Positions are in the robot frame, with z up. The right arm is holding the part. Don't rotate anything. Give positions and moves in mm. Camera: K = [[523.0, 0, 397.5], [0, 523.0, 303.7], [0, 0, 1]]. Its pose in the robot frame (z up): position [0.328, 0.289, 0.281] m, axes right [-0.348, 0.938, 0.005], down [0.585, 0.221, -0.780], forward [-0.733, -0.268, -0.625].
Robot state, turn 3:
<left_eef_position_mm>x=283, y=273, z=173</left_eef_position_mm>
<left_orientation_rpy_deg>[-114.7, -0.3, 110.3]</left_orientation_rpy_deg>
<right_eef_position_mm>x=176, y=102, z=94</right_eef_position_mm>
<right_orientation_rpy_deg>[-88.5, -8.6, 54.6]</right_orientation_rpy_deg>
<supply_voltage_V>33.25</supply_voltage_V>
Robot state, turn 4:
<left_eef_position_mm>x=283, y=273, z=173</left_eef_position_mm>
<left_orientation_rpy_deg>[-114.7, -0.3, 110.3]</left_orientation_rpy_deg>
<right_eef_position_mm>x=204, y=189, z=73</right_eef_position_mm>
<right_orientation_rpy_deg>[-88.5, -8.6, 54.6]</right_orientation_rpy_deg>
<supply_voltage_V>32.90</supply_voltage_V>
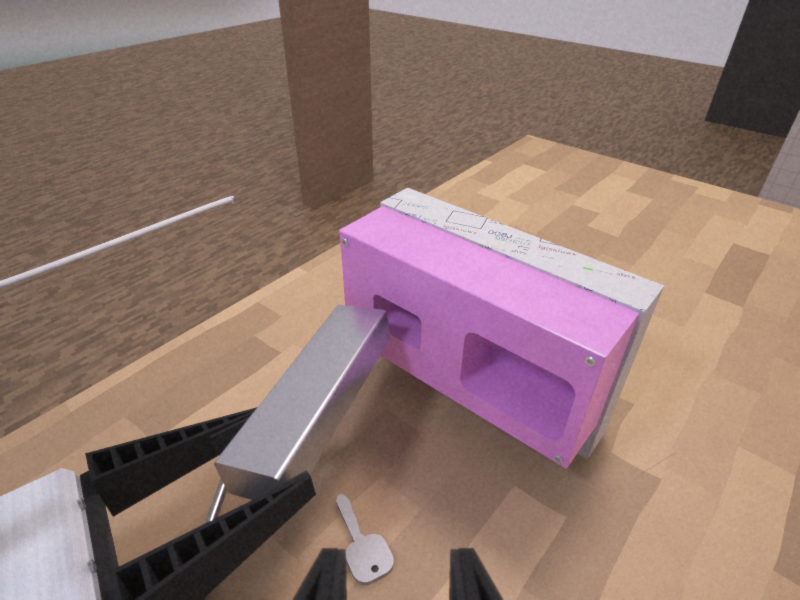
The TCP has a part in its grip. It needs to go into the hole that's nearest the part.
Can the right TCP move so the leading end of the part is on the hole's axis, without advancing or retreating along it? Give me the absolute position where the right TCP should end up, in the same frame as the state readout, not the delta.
x=209, y=204, z=73
